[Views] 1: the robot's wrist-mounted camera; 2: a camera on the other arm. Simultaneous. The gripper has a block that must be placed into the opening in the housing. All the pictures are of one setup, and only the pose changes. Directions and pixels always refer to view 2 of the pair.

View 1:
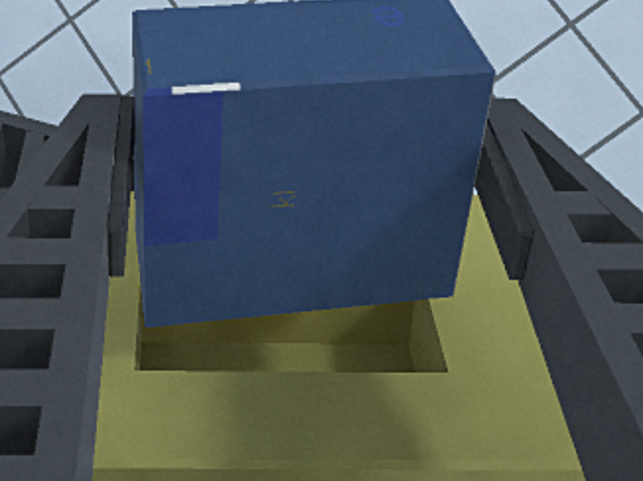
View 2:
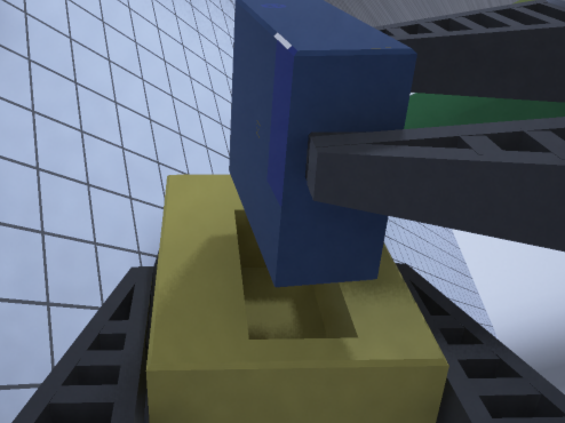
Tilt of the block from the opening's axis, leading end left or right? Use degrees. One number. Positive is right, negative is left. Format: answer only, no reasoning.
-1
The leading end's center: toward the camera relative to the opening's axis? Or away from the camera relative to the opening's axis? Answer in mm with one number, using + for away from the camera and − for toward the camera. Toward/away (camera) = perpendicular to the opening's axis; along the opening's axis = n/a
-0.2
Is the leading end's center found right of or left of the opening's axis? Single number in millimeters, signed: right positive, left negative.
0.4
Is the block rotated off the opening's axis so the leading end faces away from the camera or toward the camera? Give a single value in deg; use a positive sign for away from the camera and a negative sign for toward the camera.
0

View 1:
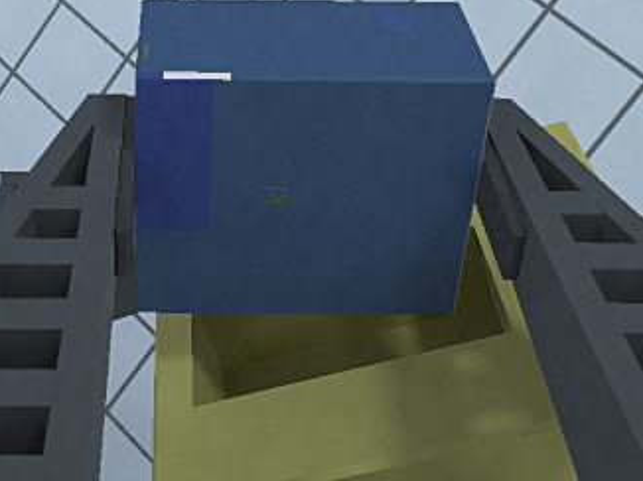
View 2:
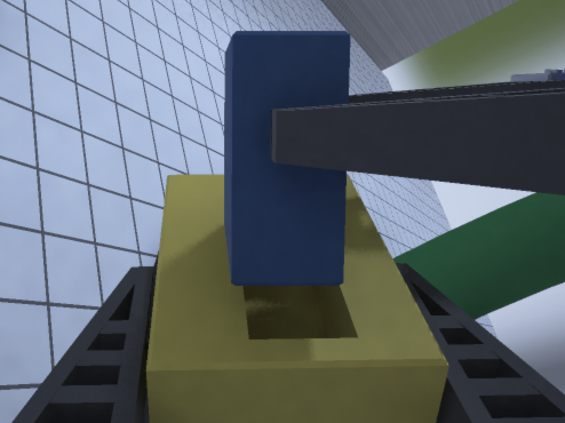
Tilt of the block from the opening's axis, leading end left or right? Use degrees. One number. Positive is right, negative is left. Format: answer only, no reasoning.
3
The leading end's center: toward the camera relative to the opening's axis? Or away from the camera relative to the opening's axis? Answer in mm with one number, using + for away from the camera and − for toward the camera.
-5.2
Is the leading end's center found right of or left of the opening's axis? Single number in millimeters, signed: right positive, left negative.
-2.7
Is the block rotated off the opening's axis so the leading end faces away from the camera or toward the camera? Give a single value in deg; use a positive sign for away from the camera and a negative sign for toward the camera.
-19

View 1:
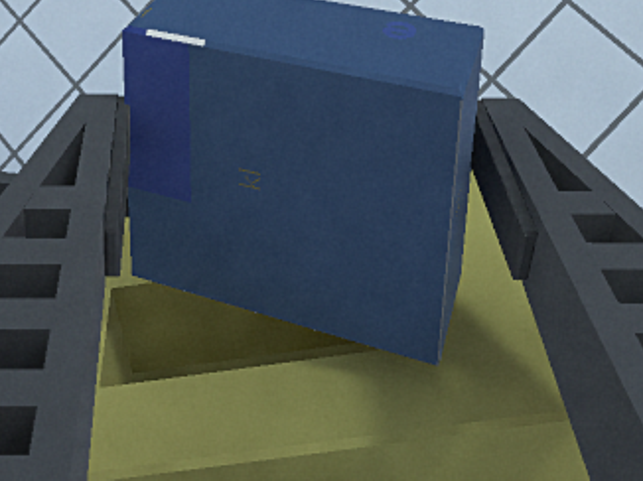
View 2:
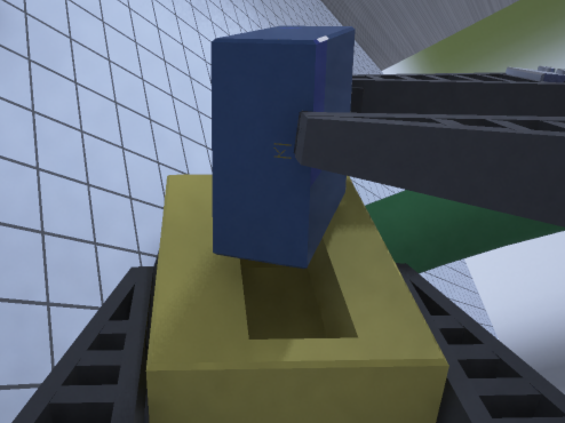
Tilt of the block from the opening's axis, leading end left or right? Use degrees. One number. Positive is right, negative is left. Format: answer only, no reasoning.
2
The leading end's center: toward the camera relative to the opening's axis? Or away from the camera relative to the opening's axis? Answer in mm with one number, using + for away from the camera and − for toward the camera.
6.3
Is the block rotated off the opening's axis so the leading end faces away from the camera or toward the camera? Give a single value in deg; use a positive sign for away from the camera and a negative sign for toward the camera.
-9

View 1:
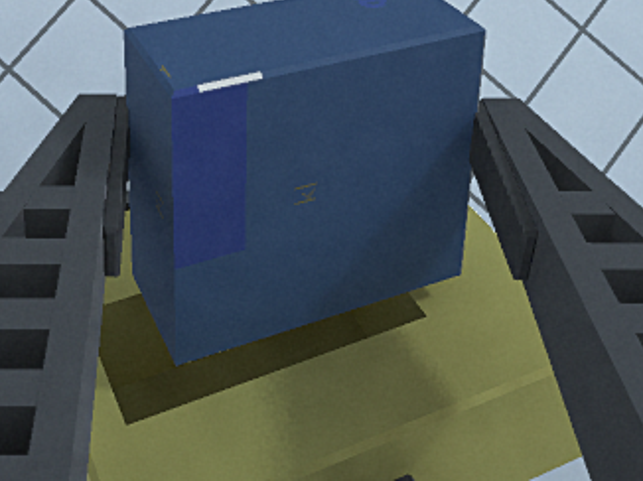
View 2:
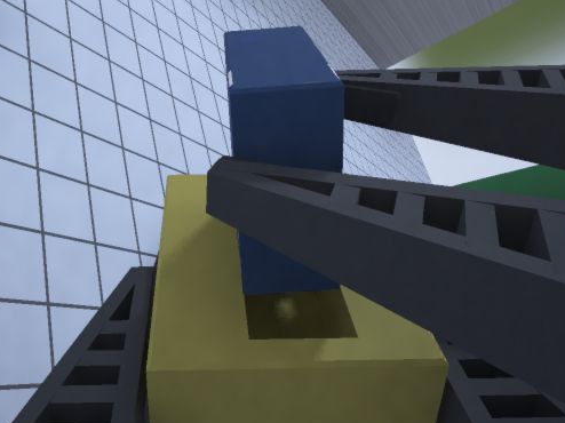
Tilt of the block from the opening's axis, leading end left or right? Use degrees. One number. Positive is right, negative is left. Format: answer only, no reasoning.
4
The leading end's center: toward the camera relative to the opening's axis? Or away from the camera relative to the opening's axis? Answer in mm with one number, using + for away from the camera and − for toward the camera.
6.2
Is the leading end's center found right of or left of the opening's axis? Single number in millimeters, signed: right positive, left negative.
-1.8
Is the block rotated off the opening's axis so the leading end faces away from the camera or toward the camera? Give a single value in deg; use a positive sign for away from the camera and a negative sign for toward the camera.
0
